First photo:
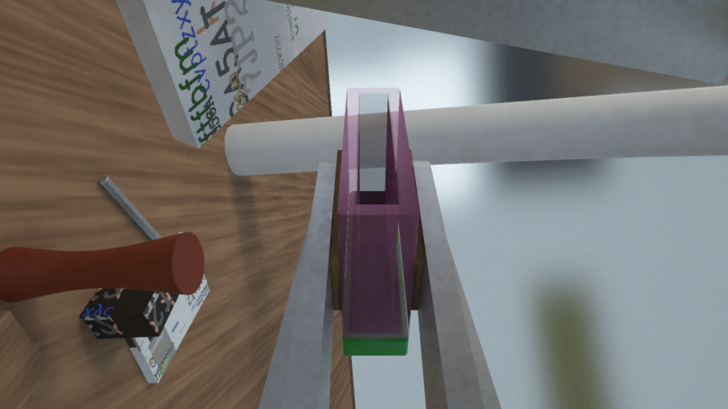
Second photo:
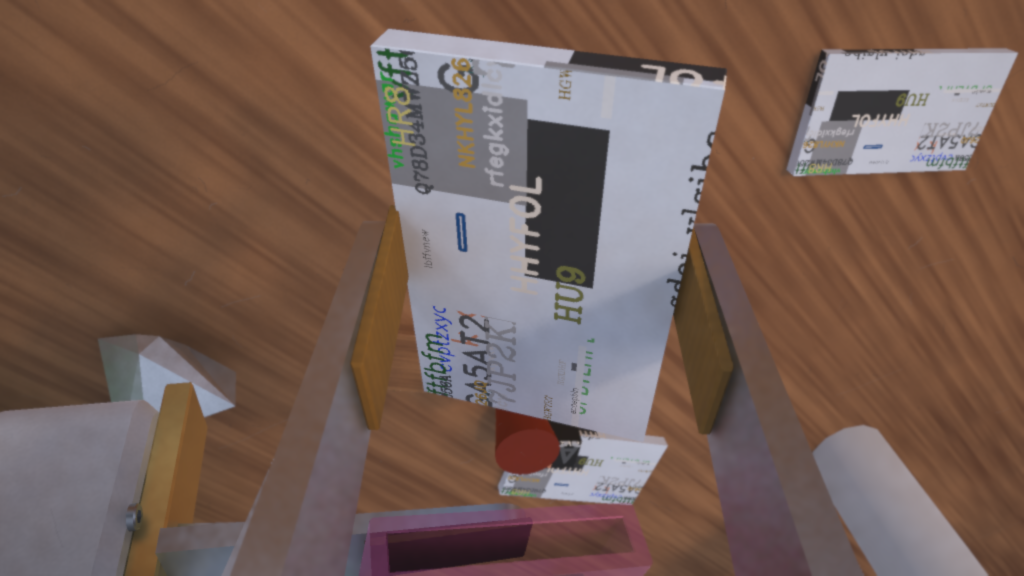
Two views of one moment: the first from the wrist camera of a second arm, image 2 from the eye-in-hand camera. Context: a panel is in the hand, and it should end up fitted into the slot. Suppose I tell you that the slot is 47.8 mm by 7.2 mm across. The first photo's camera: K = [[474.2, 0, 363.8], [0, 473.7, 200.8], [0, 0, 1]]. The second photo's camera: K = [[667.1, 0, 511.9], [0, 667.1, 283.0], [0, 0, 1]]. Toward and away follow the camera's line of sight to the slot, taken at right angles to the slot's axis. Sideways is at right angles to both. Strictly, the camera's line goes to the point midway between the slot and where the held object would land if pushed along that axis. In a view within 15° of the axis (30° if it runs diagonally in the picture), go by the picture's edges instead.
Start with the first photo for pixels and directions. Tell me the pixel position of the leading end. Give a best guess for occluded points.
(260, 76)
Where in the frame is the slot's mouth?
(375, 137)
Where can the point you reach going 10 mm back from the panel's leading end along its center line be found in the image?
(252, 32)
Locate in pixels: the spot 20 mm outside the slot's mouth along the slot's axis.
(376, 41)
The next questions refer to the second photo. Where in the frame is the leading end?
(533, 405)
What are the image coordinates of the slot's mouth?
(515, 542)
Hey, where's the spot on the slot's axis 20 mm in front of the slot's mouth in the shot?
(543, 485)
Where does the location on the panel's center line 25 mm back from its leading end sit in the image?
(535, 322)
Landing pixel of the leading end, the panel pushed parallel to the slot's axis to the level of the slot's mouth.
(520, 436)
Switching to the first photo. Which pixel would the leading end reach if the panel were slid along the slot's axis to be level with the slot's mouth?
(267, 124)
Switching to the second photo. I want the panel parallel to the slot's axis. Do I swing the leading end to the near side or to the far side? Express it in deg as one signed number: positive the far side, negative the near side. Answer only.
-8
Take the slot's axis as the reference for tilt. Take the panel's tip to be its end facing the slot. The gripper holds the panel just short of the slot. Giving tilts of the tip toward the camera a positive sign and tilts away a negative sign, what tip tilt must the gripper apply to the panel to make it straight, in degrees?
+8°
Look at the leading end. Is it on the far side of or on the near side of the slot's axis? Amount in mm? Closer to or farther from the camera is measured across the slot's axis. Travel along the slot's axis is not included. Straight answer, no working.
23 mm to the far side
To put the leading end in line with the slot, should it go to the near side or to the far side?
near side
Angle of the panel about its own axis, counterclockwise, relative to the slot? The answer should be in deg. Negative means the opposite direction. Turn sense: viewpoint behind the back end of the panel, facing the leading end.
-27
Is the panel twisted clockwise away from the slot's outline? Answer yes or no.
Yes
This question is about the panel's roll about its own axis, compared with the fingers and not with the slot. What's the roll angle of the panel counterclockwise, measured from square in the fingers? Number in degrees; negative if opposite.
-15
